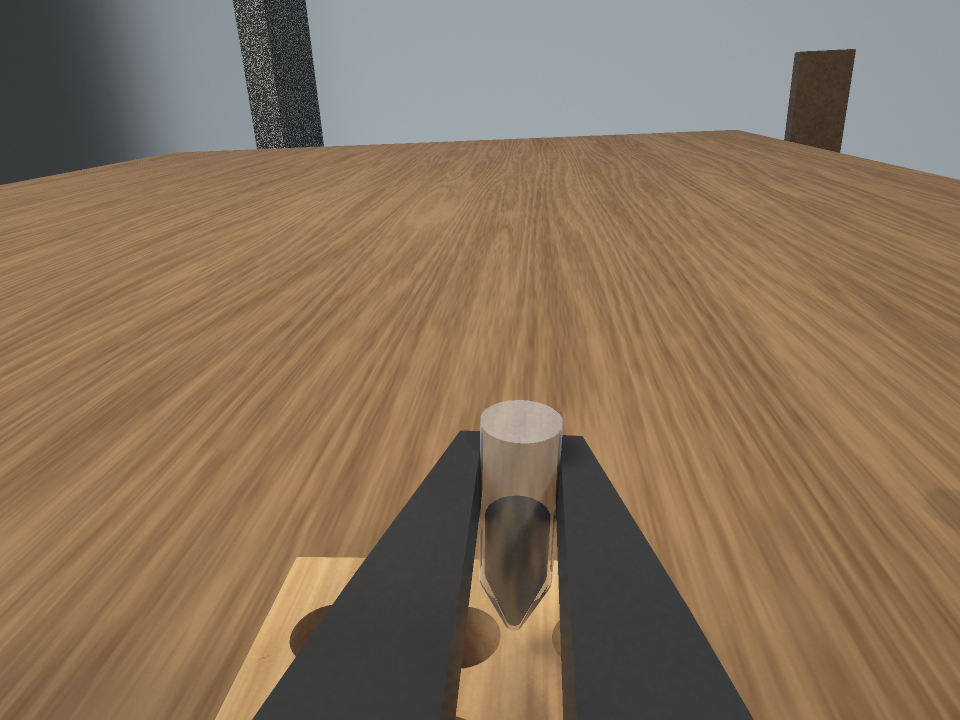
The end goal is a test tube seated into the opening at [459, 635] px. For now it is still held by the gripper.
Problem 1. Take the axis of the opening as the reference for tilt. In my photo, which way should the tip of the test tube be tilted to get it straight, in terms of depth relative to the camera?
Toward the camera
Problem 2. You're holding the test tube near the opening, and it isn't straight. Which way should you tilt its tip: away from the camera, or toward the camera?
toward
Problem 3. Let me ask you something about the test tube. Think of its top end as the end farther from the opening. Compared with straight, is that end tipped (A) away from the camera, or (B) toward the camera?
B
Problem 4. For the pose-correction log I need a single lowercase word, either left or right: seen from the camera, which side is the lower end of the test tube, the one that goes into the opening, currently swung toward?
left
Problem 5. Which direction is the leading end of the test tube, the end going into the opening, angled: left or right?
left
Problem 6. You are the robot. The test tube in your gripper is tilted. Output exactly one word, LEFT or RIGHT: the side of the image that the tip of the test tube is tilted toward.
LEFT
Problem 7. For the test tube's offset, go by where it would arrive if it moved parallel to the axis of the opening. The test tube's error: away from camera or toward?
Toward the camera.
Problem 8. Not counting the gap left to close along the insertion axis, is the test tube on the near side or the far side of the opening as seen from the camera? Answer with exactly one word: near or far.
near
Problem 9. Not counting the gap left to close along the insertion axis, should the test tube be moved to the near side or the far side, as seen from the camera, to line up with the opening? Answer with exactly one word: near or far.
far
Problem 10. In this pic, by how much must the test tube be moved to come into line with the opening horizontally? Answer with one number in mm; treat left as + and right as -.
+8.6 mm
